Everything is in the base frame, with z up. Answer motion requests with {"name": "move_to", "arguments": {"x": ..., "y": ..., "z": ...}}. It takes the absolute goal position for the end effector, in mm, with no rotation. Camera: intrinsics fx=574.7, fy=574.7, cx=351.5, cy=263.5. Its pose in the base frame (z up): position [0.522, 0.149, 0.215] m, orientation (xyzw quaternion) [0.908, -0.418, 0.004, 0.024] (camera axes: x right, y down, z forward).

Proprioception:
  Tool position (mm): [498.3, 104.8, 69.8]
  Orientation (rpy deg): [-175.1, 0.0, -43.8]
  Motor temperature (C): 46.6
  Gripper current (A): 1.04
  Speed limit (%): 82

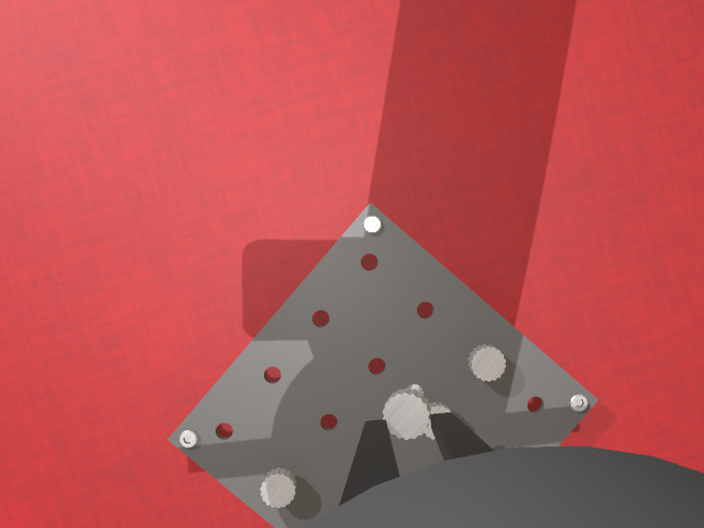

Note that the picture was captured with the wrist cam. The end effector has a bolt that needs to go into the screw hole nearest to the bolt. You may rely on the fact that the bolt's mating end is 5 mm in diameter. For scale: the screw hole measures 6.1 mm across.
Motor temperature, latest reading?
46.6 C
